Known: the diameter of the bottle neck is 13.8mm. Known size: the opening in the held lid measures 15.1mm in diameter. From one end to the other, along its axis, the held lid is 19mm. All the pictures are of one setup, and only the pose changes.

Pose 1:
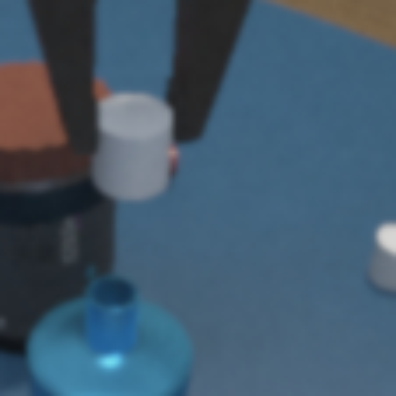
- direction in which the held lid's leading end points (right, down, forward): [0.05, 0.69, 0.72]
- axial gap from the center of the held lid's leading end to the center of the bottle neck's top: 25.5 mm

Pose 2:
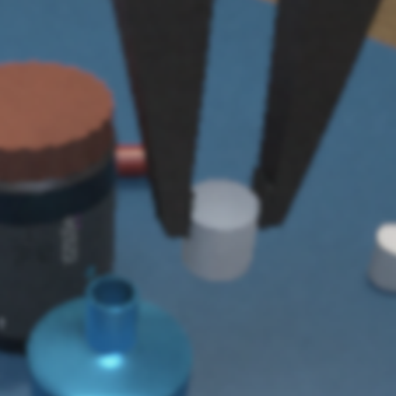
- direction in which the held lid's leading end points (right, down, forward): [0.09, 0.68, 0.73]
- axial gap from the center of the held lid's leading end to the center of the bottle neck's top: 1.4 mm

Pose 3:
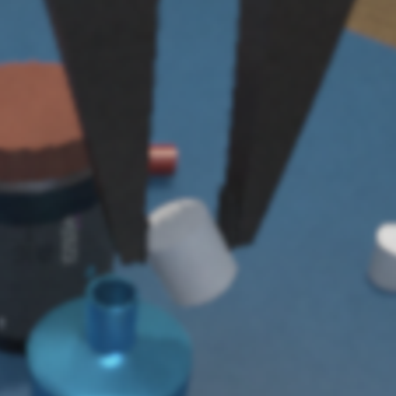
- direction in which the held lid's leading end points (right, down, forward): [0.51, 0.72, 0.48]
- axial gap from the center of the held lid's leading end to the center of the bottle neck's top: 4.7 mm

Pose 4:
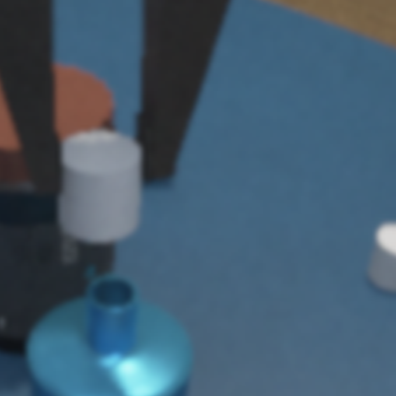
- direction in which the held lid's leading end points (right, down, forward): [0.04, 0.76, 0.64]
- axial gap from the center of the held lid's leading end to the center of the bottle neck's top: 23.0 mm

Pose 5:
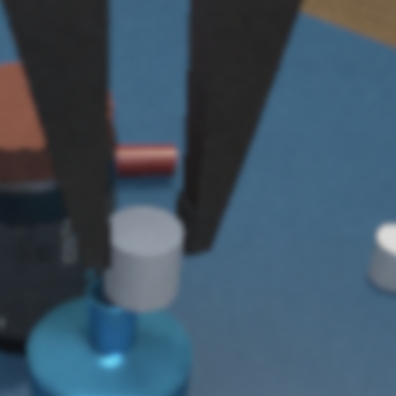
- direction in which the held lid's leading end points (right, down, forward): [0.04, 0.73, 0.69]
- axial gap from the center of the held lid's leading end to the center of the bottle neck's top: 0.3 mm

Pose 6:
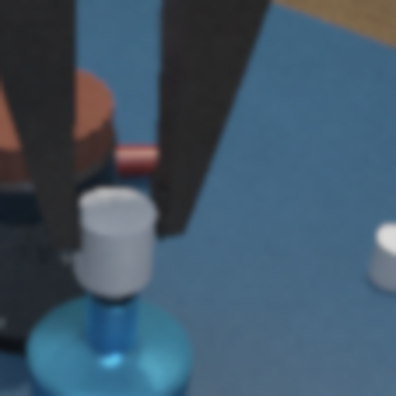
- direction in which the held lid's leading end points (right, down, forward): [0.04, 0.74, 0.67]
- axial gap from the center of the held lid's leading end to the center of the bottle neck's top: 7.1 mm

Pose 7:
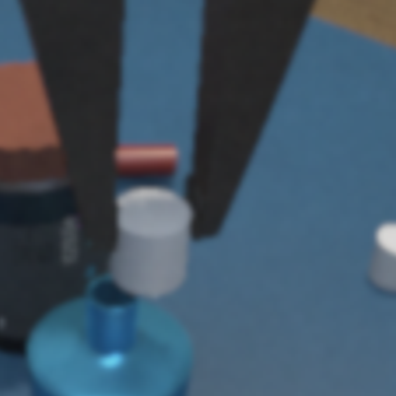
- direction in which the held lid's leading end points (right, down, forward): [0.05, 0.74, 0.67]
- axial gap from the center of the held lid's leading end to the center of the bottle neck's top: 5.7 mm

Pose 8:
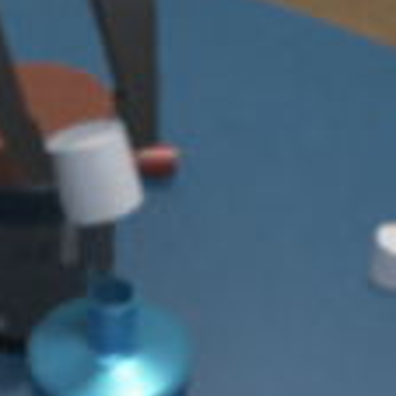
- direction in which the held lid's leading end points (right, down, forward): [0.29, 0.85, 0.44]
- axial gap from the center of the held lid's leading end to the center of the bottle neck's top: 24.3 mm
